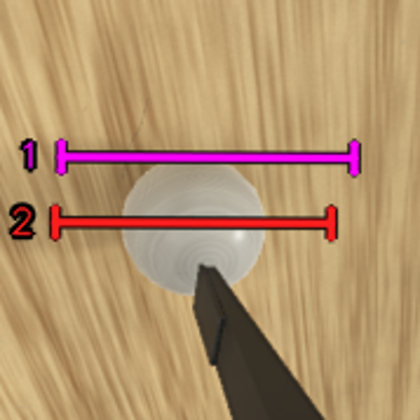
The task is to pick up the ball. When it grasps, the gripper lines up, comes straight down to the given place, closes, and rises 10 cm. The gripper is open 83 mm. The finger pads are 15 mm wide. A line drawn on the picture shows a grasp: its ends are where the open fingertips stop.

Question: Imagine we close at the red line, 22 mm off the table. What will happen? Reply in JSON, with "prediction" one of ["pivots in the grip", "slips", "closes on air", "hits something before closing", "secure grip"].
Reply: {"prediction": "secure grip"}
